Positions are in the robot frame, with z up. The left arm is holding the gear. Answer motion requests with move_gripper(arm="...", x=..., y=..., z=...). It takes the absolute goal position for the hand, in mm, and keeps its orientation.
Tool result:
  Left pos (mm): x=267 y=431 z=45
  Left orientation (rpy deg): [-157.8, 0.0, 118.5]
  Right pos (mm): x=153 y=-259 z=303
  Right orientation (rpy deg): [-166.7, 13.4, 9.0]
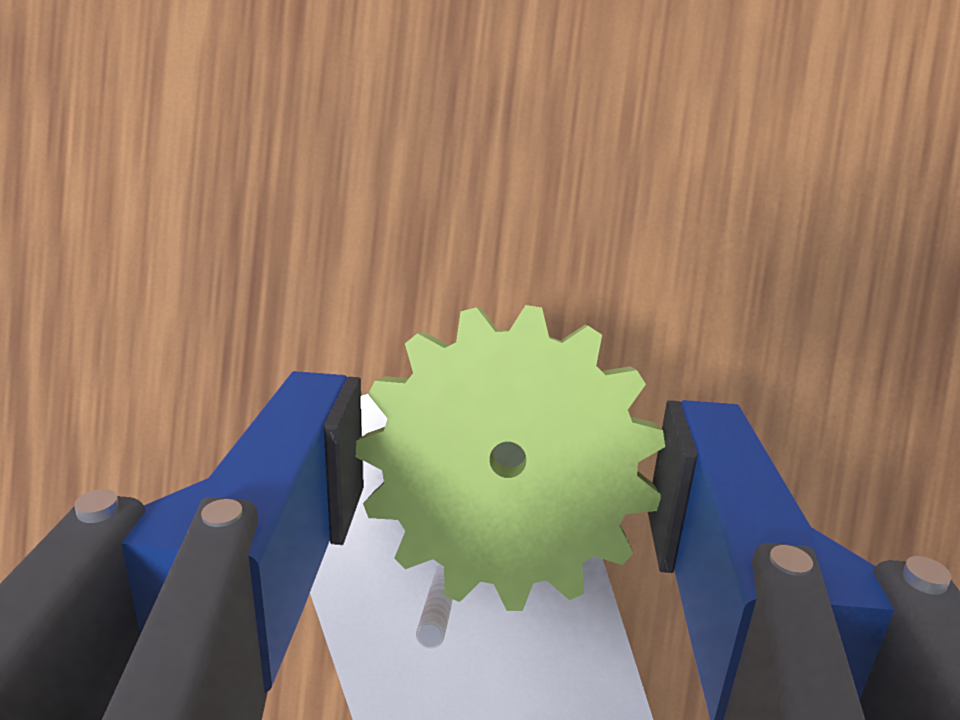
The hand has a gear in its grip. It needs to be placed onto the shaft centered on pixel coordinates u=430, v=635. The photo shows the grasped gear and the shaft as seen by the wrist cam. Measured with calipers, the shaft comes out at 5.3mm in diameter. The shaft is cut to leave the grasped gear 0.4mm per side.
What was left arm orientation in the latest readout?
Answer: [-157.8, 0.0, 118.5]

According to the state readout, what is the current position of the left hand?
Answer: x=267 y=431 z=45

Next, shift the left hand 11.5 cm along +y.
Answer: move_gripper(arm="left", x=267, y=546, z=45)
